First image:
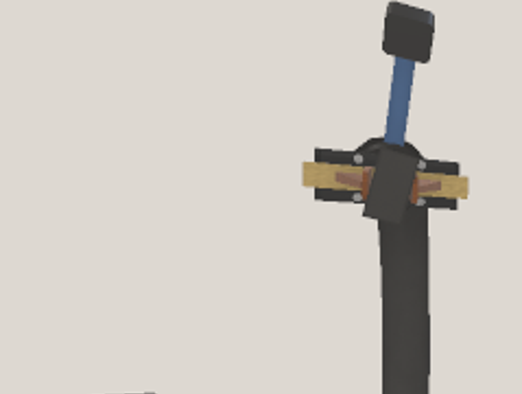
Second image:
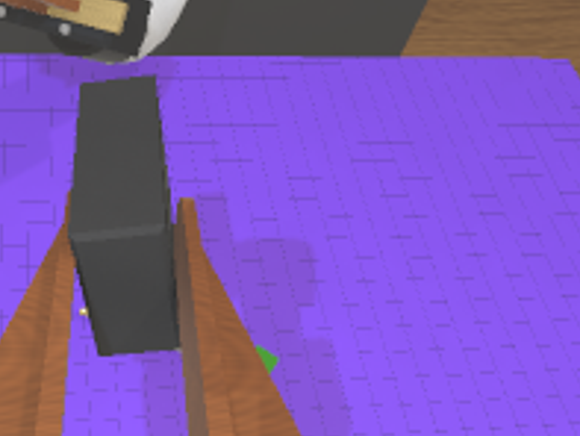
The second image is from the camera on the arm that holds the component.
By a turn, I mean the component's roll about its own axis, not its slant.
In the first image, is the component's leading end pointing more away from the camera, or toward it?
toward
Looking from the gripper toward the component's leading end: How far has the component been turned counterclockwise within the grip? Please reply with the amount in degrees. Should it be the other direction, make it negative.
+13
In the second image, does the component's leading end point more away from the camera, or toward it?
away
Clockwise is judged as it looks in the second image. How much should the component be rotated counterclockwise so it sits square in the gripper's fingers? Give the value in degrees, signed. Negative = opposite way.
-13
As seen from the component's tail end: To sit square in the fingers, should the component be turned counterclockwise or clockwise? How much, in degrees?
13 degrees clockwise
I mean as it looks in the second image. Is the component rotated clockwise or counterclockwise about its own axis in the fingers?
counterclockwise
